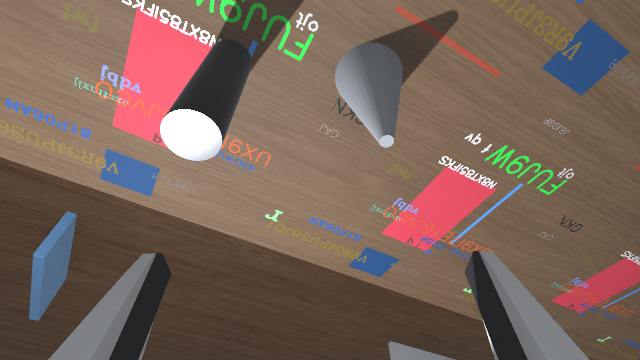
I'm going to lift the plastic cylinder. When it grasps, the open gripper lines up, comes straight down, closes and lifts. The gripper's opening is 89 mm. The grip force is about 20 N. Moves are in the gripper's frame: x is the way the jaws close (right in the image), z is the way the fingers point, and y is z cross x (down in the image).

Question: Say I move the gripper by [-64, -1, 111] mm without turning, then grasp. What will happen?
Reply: It's held firmly, and lifts cleanly.
